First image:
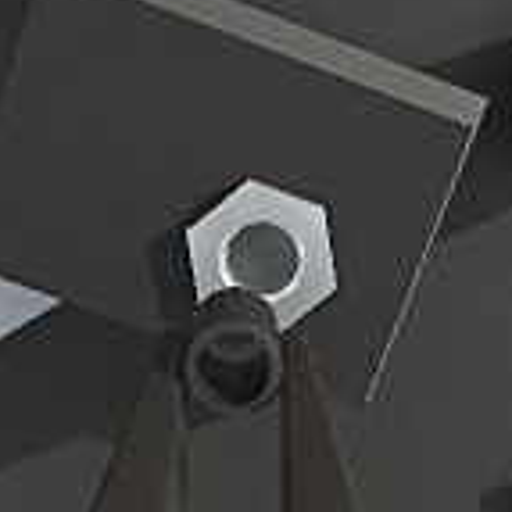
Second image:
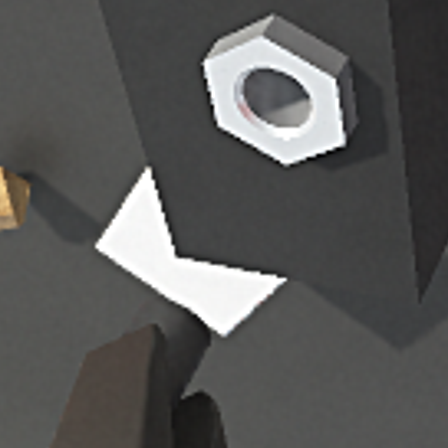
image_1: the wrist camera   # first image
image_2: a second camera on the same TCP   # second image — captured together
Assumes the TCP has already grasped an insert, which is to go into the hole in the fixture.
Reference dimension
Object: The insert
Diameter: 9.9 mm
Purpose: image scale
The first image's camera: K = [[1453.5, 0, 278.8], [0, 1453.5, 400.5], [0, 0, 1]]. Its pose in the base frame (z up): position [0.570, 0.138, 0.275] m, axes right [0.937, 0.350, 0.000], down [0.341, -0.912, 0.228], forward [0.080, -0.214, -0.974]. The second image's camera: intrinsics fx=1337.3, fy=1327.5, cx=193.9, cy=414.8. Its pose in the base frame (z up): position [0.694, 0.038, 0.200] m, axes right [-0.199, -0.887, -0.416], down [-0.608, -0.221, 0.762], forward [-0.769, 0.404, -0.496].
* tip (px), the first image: [234, 329]
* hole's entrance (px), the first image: [261, 260]
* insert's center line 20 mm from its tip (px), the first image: [232, 369]
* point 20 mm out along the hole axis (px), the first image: [259, 281]
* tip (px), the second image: [174, 326]
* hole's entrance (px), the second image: [274, 103]
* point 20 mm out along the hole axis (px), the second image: [214, 203]
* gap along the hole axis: 39.7 mm
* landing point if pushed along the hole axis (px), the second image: [298, 115]
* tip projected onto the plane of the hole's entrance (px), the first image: [243, 278]

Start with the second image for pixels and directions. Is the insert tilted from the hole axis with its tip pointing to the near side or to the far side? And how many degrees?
far side, 2°

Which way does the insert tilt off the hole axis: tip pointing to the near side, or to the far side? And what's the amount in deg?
far side, 2°

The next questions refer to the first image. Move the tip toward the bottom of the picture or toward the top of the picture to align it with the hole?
up

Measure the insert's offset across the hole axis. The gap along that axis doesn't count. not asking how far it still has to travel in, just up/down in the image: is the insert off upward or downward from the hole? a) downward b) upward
a
